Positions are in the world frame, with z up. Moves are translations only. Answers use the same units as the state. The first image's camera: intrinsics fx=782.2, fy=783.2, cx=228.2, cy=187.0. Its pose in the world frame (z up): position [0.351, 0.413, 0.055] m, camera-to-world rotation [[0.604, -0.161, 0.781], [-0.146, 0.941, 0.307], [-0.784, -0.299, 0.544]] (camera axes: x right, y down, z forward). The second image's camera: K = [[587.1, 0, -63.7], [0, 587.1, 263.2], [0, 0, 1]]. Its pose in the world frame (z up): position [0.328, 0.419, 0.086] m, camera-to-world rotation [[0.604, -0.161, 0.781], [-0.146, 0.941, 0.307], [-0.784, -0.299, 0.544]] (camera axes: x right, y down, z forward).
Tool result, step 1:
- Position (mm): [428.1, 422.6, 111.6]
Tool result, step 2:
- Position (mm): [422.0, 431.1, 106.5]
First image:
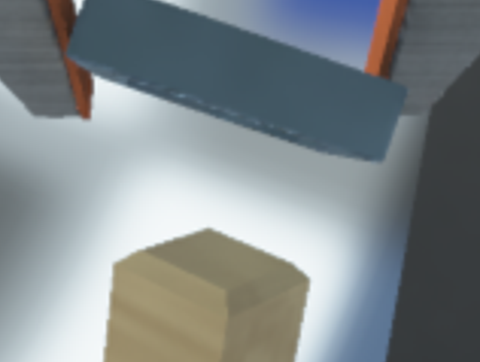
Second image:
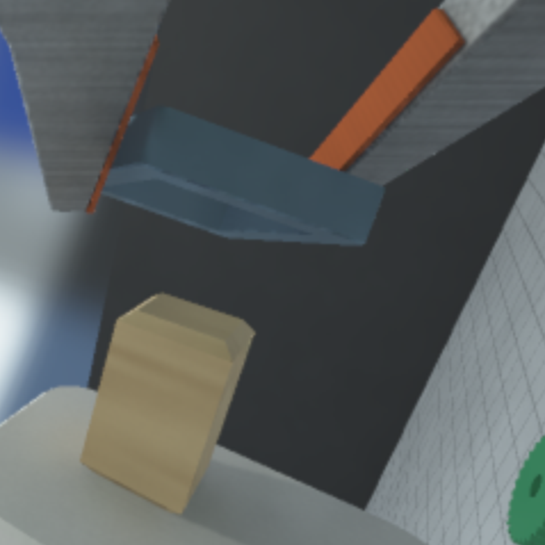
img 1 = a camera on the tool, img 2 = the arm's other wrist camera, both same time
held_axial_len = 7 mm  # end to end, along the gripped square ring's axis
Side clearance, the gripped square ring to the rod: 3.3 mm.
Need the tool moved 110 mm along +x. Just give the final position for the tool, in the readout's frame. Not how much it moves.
[532.0, 431.1, 106.5]
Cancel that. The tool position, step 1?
[428.1, 422.6, 111.6]
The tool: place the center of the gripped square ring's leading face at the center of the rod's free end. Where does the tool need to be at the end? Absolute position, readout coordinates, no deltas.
[419.8, 445.9, 102.1]
